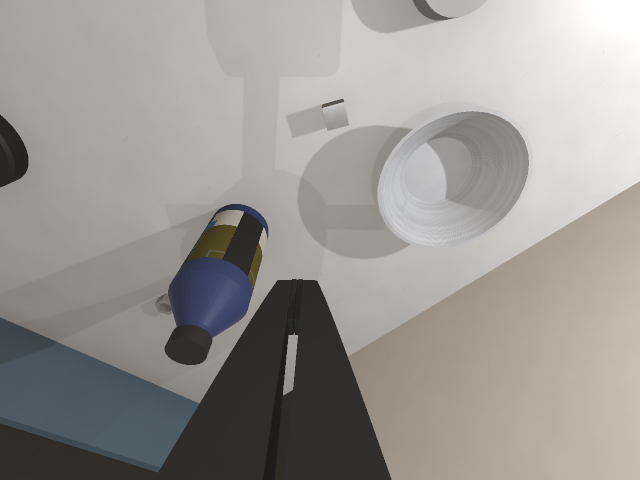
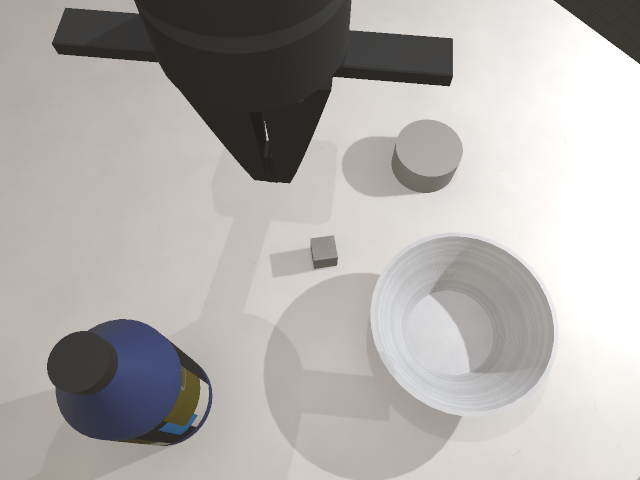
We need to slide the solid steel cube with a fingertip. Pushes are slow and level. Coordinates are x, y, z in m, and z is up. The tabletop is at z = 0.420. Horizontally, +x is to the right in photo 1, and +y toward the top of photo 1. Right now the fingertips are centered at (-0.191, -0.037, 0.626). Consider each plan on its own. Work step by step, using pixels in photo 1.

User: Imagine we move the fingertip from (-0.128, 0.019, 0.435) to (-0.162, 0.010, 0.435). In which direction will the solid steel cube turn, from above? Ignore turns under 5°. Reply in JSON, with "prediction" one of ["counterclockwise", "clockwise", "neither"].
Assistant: Center of mass: (335, 114)
Path: (379, 94) to (341, 104)
Looking along the push, its line passes 0.008 m right of the center of mass.
Pushing on the right turns it counterclockwise.
Answer: {"prediction": "counterclockwise"}

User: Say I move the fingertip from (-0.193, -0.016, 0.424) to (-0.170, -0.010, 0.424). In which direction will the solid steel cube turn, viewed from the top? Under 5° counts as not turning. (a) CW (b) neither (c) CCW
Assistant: Center of mass: (335, 114)
Path: (307, 131) to (331, 124)
Looking along the push, its line passes 0.009 m right of the center of mass.
Pushing on the right turns it counterclockwise.
Answer: c
